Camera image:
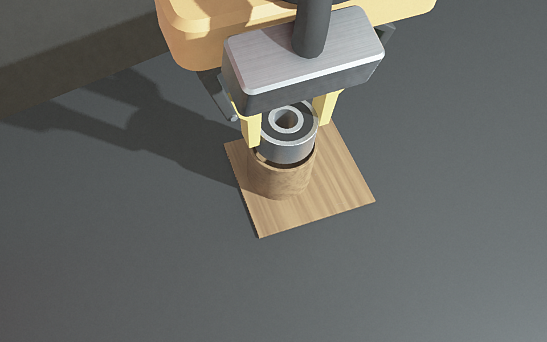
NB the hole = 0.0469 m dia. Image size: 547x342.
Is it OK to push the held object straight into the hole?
Yes. It's lined up and straight, so guide it straight in.
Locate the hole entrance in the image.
(282, 141)
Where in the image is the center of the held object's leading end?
(283, 137)
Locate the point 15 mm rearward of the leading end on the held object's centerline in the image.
(285, 125)
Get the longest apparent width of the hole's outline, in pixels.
62 px
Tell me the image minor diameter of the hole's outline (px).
50 px
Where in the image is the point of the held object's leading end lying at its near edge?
(279, 163)
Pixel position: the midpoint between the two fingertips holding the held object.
(285, 127)
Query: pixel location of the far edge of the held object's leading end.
(286, 113)
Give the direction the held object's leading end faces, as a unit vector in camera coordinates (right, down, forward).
[-0.06, 0.53, 0.85]
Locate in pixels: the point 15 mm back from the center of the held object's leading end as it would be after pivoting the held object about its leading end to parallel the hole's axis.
(285, 125)
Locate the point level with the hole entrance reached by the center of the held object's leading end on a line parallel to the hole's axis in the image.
(282, 141)
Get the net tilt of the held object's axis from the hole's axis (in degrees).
0 degrees
